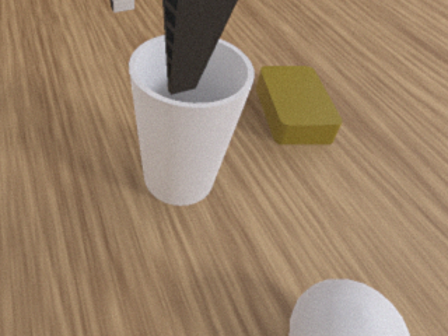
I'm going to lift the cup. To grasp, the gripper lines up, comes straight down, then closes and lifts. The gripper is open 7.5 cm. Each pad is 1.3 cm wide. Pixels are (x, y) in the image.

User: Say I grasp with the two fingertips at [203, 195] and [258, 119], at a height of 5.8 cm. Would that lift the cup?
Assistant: No
